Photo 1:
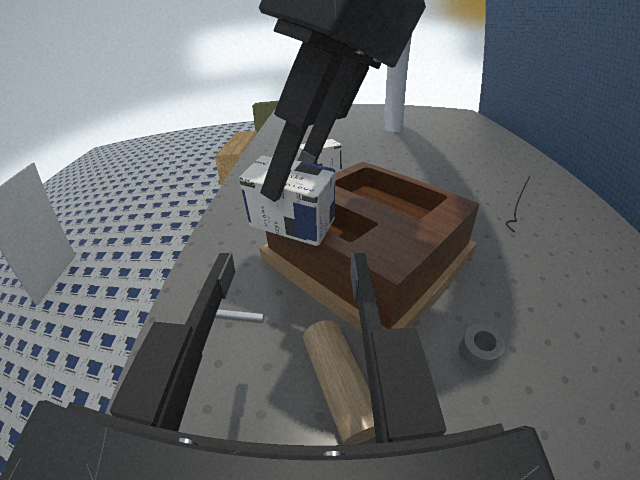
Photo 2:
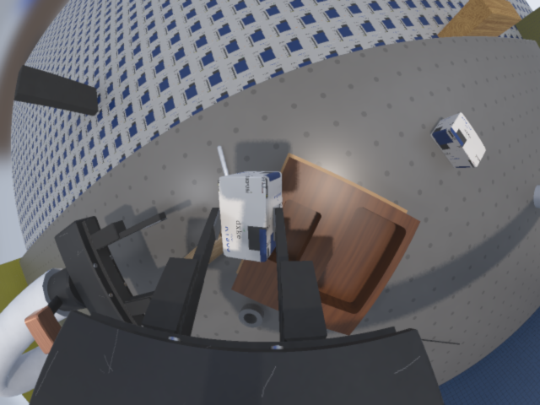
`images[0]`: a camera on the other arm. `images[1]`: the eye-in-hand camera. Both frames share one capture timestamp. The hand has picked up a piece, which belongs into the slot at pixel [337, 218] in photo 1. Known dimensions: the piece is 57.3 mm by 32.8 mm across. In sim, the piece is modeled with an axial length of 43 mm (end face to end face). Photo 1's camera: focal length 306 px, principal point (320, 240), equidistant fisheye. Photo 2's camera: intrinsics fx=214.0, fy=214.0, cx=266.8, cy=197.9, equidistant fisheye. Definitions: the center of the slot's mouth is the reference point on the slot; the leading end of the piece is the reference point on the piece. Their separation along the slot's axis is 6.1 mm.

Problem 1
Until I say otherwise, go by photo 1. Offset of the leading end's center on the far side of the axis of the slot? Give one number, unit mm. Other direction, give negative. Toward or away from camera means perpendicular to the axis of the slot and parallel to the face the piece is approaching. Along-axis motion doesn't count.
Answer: -10
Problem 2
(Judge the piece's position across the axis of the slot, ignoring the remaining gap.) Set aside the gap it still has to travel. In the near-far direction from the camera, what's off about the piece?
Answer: It's too near the camera.
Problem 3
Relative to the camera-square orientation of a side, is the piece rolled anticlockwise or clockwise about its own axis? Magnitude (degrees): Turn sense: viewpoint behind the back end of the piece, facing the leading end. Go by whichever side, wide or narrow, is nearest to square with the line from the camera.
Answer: 30° clockwise
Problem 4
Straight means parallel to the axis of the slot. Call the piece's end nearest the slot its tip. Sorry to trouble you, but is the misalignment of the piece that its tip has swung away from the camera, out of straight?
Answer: Yes
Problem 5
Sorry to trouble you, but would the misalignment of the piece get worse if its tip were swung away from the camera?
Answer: Yes
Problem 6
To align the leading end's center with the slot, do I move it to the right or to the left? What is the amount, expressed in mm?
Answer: 35 mm right
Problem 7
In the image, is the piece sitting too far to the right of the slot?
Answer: No
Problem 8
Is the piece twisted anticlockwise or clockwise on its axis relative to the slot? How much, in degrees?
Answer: 23° anticlockwise
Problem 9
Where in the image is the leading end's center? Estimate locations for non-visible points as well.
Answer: (291, 221)
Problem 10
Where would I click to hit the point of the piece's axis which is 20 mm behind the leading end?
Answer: (289, 200)
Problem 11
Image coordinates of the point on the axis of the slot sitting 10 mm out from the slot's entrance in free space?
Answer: (336, 207)
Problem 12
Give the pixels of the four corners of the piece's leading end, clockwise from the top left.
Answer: (269, 200), (334, 217), (318, 246), (248, 225)
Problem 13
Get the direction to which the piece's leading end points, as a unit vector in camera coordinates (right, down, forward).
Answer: [0.01, 0.69, 0.72]
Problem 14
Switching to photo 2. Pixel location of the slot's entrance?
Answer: (290, 236)
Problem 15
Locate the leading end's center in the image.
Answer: (263, 205)
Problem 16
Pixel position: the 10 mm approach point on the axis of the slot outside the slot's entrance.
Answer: (290, 239)
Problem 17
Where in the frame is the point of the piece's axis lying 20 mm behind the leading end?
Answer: (254, 211)
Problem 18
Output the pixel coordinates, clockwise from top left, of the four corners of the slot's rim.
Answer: (287, 198), (322, 214), (293, 270), (260, 255)
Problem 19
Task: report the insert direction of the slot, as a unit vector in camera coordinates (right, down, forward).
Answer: [0.16, -0.10, 0.98]
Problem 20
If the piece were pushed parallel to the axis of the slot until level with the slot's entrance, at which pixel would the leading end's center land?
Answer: (264, 204)
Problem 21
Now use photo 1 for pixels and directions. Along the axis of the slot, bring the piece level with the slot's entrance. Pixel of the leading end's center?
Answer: (292, 228)
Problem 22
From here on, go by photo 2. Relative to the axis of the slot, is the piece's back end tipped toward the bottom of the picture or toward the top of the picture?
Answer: down
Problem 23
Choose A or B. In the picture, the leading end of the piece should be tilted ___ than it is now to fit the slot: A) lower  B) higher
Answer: A
